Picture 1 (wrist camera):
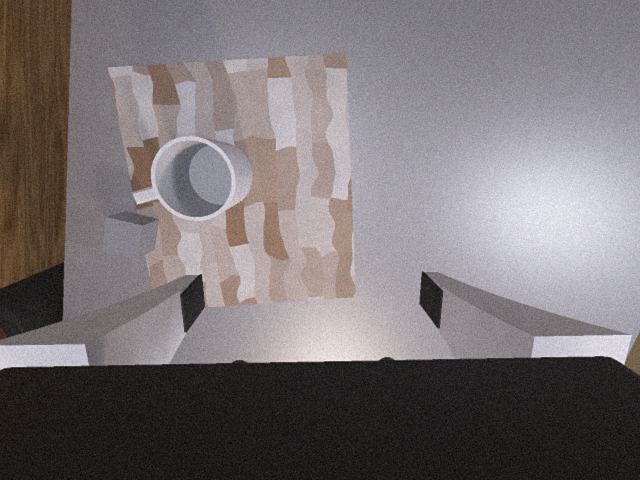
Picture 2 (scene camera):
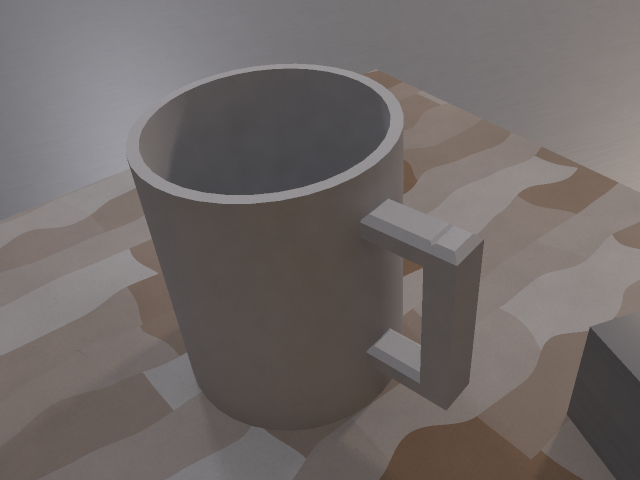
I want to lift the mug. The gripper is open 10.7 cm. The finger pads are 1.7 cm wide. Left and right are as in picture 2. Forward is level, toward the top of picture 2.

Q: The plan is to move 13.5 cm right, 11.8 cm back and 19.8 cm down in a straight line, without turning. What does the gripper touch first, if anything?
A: Nothing
